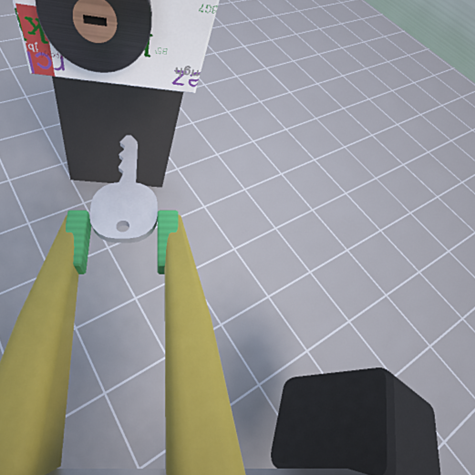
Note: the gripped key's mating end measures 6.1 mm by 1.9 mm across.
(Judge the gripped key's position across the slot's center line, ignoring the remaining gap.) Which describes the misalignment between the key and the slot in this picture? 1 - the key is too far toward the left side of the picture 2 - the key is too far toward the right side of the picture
2
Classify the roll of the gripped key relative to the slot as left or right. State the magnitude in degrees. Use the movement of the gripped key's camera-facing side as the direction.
Left, 8 deg
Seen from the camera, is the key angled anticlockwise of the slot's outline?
Yes
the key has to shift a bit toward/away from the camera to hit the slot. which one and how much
toward, 30.4 mm
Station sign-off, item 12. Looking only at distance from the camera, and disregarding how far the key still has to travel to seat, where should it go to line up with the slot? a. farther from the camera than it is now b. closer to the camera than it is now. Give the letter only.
b
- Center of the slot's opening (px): [95, 20]
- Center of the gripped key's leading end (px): [129, 137]
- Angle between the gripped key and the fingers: 0 deg
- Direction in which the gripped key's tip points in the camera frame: [0.00, -0.88, 0.47]
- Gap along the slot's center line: 10.5 mm
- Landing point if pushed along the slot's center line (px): [130, 116]
